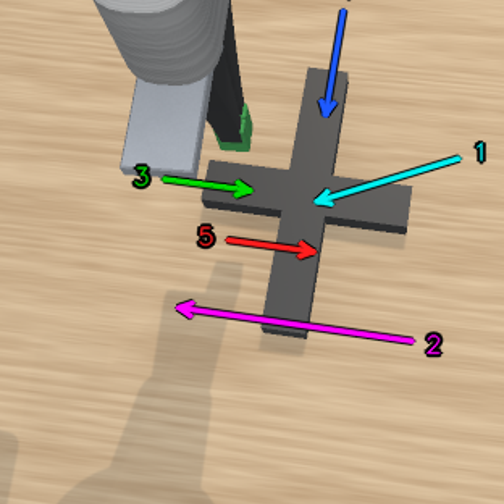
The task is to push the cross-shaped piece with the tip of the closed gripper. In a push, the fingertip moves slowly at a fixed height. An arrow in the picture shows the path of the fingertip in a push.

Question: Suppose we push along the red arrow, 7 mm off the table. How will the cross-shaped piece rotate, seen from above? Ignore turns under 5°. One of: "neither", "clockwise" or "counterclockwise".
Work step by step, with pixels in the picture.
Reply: The push goes from (228, 240) to (313, 251).
In the picture, it goes mostly right.
The center of mass is at (307, 197).
The push's line passes below the center of mass.
Pushing right, below the center of mass, turns it counterclockwise.
Answer: counterclockwise
